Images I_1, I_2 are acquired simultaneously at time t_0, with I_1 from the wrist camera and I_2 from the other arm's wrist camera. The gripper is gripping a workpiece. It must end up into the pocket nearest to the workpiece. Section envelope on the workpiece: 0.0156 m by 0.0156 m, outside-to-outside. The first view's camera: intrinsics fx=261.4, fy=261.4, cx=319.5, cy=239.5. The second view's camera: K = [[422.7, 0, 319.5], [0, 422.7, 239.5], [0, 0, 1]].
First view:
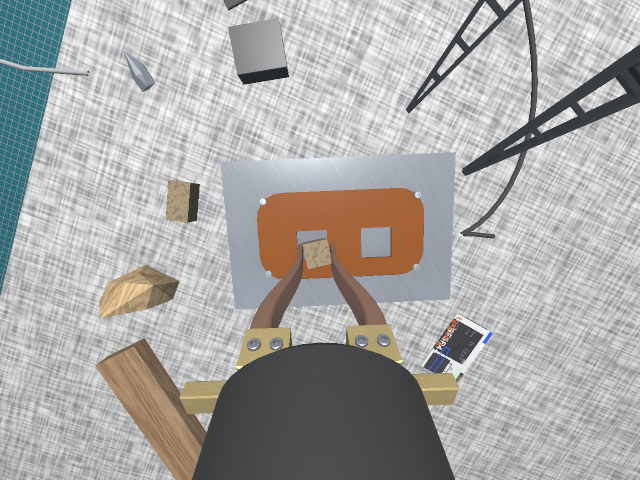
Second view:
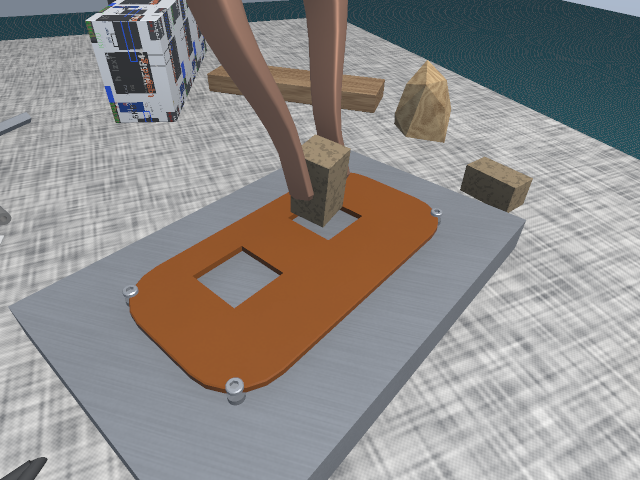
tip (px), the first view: (314, 250)
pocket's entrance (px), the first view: (312, 245)
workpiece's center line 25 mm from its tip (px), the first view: (317, 253)
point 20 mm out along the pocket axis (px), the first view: (312, 251)
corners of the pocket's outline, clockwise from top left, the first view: (296, 231), (326, 230), (328, 259), (298, 260)
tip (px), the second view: (316, 209)
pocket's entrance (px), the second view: (325, 216)
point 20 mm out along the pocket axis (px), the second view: (326, 174)
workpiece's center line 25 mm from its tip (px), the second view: (321, 159)
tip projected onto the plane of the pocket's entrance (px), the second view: (316, 215)
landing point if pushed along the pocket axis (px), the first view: (314, 250)
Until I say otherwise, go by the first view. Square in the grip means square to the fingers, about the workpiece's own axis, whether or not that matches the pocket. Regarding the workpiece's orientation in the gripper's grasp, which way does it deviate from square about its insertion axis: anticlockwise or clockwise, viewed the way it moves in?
Anticlockwise
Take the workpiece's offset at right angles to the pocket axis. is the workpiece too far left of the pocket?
no
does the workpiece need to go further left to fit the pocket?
yes
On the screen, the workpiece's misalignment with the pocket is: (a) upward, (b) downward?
(b) downward
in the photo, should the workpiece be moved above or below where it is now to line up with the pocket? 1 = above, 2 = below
1
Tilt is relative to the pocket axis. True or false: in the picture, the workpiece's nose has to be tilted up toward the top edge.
True
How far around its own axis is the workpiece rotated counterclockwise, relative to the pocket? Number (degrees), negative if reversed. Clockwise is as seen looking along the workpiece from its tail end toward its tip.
10
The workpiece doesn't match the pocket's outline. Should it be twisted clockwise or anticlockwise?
clockwise
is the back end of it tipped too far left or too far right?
right
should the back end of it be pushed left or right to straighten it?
left
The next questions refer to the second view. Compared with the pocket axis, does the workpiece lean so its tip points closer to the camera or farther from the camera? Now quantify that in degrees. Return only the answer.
farther, 7°
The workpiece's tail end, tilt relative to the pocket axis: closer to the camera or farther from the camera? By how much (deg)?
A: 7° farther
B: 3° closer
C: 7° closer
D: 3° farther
C
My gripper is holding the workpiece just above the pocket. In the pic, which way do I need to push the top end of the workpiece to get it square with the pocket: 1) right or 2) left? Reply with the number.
2
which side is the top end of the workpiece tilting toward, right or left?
right
